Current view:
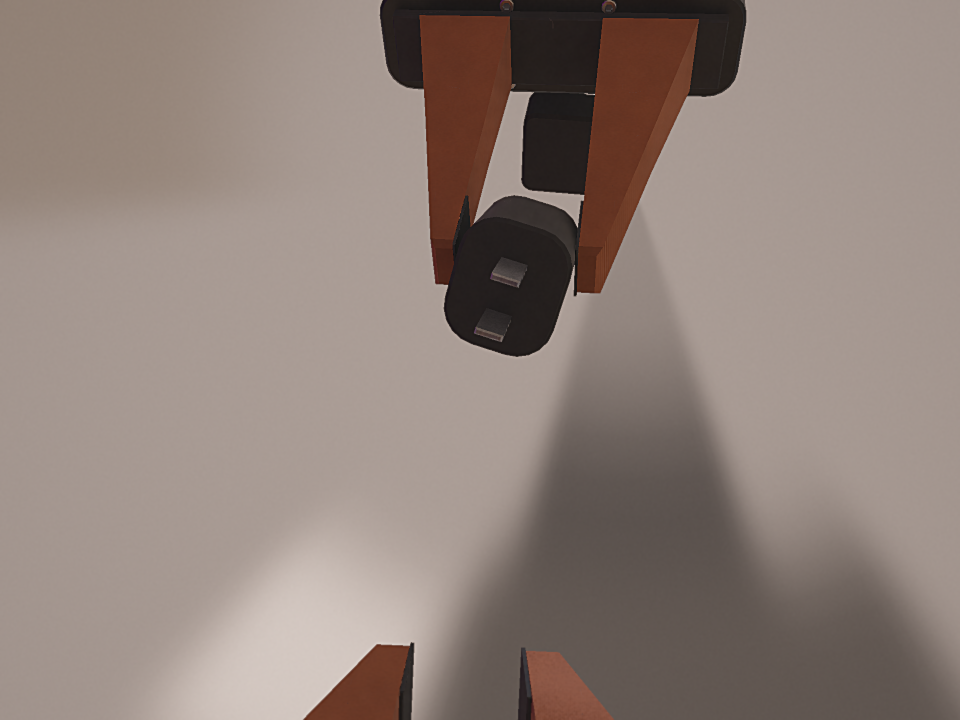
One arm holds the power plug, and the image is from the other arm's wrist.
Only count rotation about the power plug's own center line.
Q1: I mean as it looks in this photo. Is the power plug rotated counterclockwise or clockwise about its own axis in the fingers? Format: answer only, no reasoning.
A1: clockwise

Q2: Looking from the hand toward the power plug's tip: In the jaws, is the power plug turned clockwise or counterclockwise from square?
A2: counterclockwise
